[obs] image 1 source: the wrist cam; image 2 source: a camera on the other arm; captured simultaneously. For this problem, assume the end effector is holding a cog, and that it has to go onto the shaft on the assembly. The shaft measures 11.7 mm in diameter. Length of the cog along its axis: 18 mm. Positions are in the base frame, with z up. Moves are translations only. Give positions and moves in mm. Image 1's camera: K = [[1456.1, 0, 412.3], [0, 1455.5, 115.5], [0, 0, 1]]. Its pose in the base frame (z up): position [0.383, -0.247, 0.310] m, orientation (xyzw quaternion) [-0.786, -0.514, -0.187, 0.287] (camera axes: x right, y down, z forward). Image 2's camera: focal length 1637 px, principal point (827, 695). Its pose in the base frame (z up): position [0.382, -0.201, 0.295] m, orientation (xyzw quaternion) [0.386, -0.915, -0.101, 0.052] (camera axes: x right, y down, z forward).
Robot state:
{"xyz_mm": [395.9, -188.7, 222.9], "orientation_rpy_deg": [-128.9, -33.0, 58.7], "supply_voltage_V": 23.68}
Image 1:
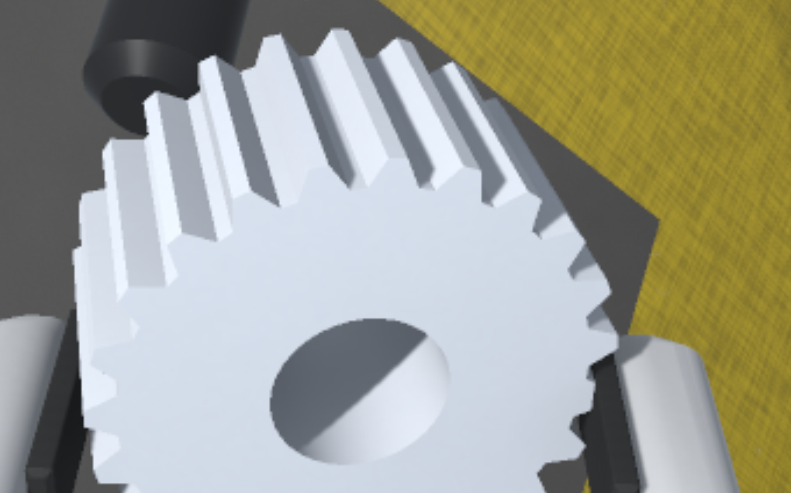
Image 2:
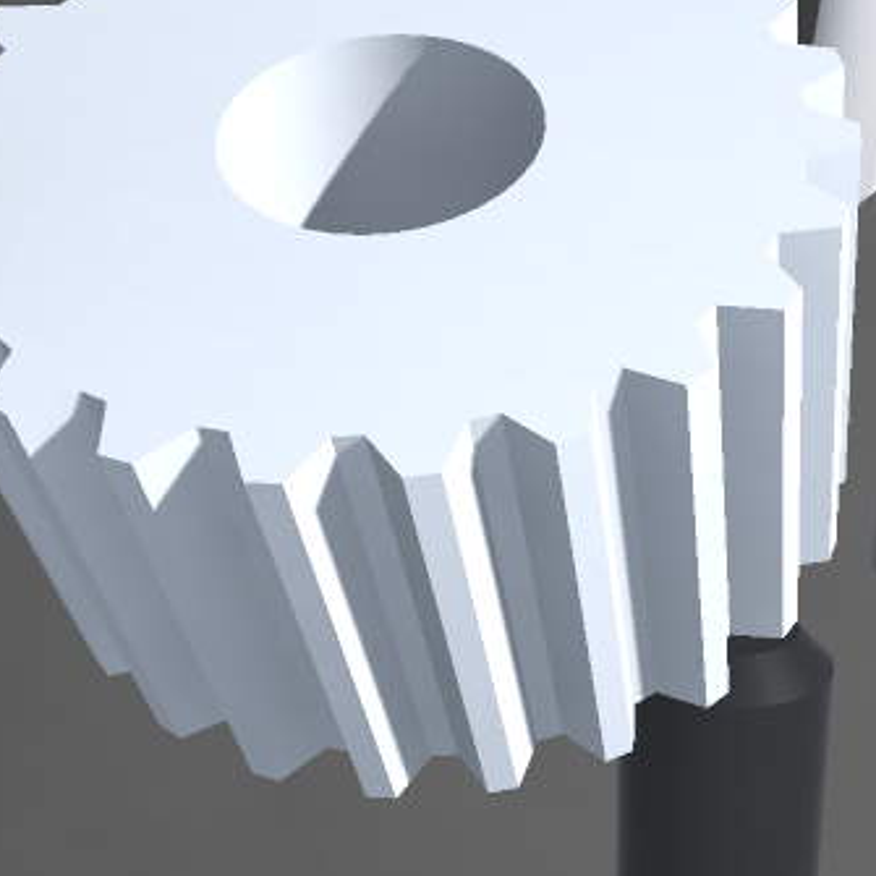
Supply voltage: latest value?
23.68 V
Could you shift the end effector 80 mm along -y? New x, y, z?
[395.9, -268.7, 222.9]
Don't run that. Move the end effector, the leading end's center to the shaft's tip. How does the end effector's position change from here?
[-14.7, -1.9, -10.8]
